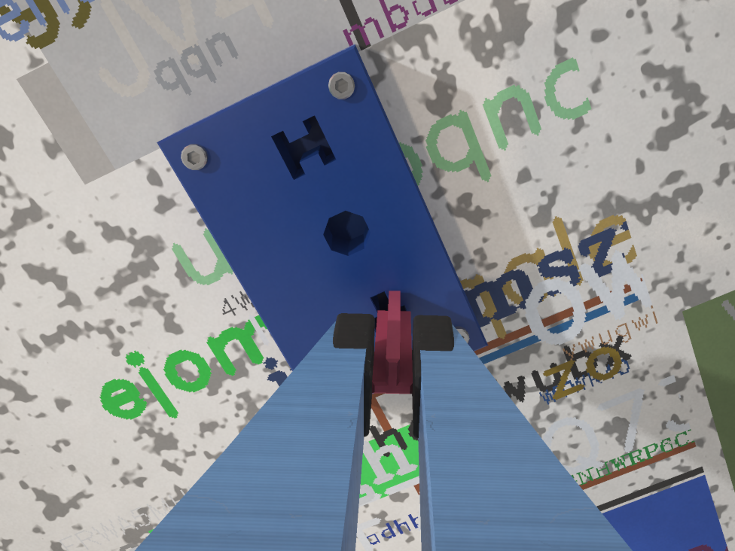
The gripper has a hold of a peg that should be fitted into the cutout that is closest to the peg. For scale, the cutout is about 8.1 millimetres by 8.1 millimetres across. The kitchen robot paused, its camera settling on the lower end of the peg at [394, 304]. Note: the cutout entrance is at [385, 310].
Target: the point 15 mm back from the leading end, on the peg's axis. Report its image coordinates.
[393, 338]
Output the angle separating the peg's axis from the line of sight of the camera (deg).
26°
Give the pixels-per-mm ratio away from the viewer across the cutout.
4.1
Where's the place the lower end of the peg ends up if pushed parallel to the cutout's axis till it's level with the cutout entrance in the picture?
[394, 304]
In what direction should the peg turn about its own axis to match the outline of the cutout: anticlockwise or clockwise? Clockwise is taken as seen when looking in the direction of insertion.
anticlockwise
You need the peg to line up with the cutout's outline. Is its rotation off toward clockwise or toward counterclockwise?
It's off toward clockwise.
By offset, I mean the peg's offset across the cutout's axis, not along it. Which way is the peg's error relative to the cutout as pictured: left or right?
Right
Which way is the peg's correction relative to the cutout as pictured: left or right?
Left
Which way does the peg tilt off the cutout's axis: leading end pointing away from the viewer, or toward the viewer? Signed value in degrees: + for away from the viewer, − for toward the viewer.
-1
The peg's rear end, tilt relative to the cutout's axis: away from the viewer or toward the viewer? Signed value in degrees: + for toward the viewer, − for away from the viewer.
-1
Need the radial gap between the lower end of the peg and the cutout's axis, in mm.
2.4 mm
